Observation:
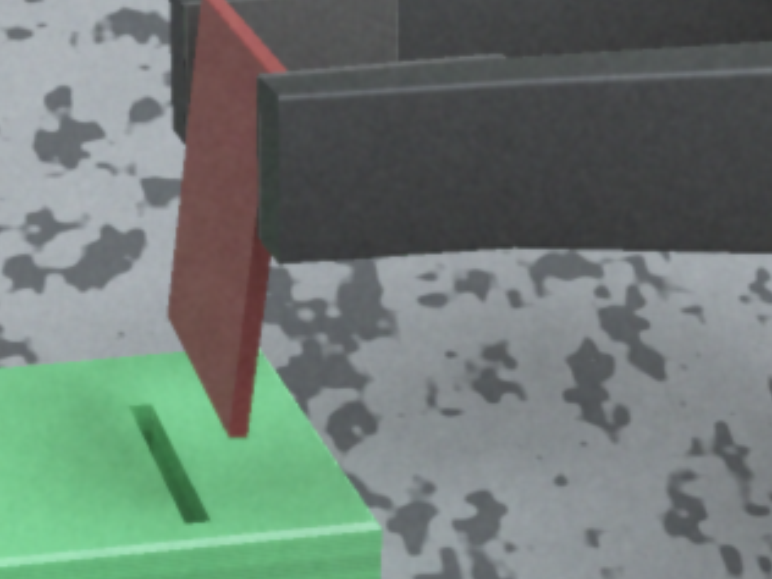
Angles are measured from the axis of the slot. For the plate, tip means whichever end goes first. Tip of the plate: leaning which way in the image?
Left

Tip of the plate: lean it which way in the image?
Right

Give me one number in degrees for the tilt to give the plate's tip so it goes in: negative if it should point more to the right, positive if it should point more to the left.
-7°

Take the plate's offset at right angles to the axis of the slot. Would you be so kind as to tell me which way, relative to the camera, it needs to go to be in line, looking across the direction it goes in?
Away from the camera

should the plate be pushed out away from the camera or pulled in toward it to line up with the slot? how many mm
pushed out away from the camera, 2.2 mm

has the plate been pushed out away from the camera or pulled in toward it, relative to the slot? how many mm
pulled in toward the camera, 2.2 mm

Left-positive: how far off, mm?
-5.2 mm

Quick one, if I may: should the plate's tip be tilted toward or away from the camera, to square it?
Toward
